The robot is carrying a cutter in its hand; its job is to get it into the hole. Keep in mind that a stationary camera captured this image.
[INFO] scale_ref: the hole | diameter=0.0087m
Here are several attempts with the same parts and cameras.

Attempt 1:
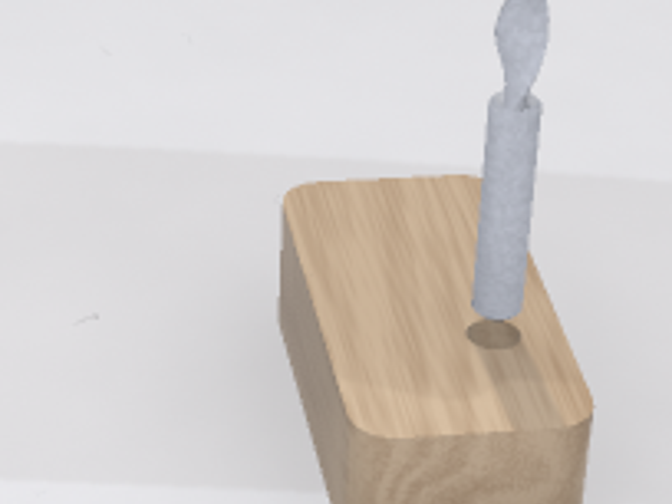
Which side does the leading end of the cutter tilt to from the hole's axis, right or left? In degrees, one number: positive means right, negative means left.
+0.1
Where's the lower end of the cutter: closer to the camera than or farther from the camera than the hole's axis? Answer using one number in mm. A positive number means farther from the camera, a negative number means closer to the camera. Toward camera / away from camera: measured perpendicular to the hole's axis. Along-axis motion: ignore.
+0.2
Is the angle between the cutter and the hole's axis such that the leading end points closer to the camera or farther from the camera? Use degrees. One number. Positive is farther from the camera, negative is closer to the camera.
+0.2
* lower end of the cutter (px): [496, 309]
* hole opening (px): [493, 334]
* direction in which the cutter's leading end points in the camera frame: [-0.04, 0.79, 0.61]

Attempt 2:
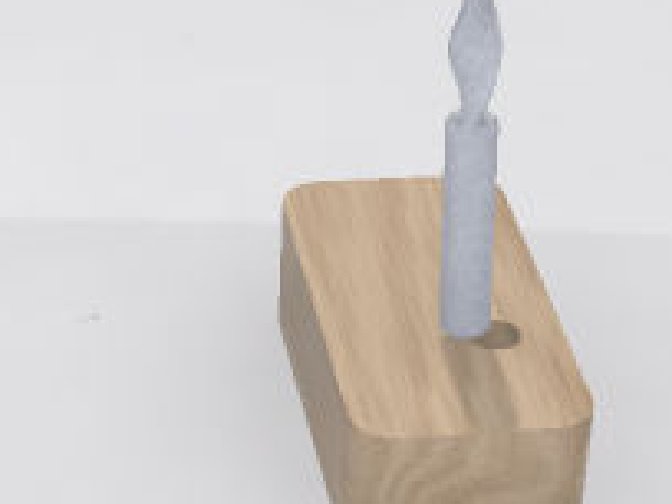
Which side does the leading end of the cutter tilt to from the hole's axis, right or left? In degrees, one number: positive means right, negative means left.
+2.2
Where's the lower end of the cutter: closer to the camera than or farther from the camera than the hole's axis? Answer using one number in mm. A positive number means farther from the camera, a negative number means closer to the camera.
-1.7
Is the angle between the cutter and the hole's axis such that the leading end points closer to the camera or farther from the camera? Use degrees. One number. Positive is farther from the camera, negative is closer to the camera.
-0.5
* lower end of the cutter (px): [464, 328]
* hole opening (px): [493, 334]
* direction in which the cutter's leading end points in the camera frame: [-0.01, 0.80, 0.60]

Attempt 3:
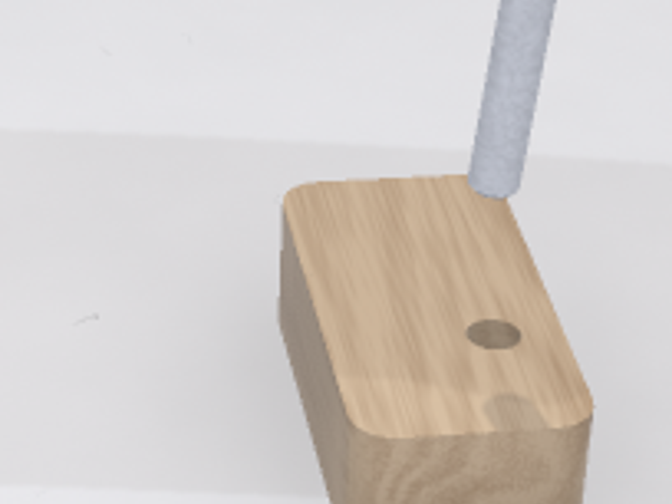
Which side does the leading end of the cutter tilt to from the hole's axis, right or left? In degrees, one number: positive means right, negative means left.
-5.1
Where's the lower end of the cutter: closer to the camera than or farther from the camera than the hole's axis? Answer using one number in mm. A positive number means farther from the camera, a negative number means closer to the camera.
-3.7
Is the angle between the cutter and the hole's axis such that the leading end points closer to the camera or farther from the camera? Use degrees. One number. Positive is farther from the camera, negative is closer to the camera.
-2.4
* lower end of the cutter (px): [492, 188]
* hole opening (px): [493, 334]
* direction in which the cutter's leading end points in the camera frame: [-0.14, 0.81, 0.58]

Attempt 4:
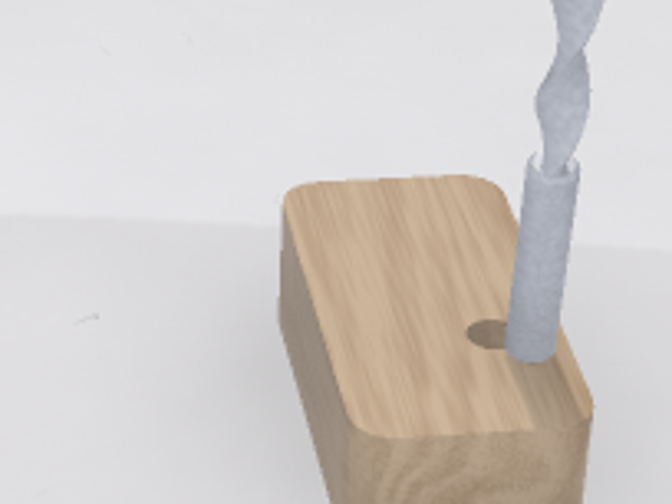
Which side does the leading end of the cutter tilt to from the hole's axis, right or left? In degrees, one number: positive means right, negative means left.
-1.3
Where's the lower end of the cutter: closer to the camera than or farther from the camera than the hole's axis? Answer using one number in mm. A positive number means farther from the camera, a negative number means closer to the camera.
-4.3
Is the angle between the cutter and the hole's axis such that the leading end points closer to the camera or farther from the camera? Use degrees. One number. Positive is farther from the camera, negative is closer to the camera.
+9.1
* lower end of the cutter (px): [529, 349]
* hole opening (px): [493, 334]
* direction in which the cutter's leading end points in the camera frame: [-0.05, 0.69, 0.73]

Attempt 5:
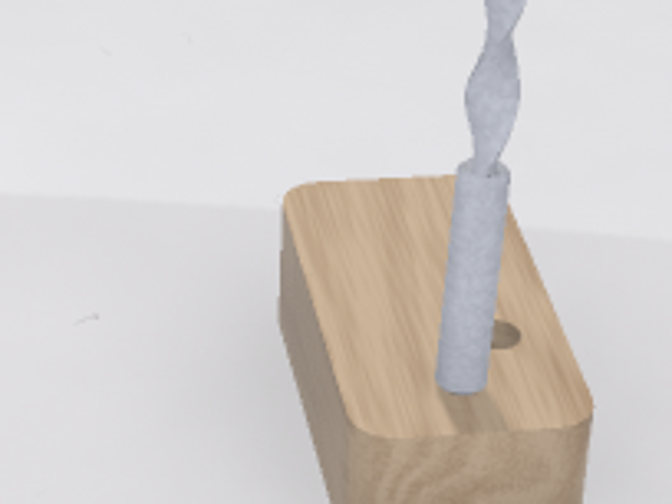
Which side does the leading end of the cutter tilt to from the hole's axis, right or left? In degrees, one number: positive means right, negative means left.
-1.3
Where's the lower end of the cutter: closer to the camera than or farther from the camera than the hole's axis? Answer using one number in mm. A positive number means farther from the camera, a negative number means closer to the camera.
-15.6
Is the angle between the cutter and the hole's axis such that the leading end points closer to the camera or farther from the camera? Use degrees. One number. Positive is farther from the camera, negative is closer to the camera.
-2.9
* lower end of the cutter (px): [460, 384]
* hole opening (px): [493, 334]
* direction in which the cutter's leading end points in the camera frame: [-0.07, 0.82, 0.57]
